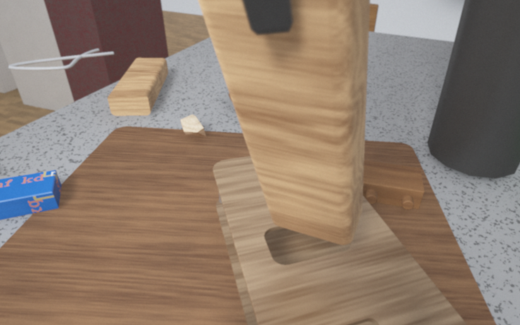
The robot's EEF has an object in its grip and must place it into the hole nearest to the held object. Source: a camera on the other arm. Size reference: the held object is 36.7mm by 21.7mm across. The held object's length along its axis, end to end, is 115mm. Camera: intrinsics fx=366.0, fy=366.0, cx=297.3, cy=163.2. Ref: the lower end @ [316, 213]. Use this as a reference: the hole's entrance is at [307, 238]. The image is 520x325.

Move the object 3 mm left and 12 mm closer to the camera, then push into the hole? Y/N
No. That move goes the wrong way. Swing the object's tail end 7.7° right and 19.3° farther from the camera, pivoting on its lower end. Twist it 42.0° counterclockwise, as seen from its tail end. Move the object 3 mm left and 12 mm farther from the camera. Then guide it straight in.
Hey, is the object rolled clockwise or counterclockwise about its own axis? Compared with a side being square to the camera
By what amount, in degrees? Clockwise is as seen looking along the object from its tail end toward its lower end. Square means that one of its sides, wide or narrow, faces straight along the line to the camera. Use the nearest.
Clockwise, 26.9°
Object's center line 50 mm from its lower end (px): [305, 136]
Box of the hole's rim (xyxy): [264, 216, 350, 264]
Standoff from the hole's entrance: 27 mm
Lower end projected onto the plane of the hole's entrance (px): [312, 256]
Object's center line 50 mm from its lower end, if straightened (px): [328, 109]
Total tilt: 20.7°
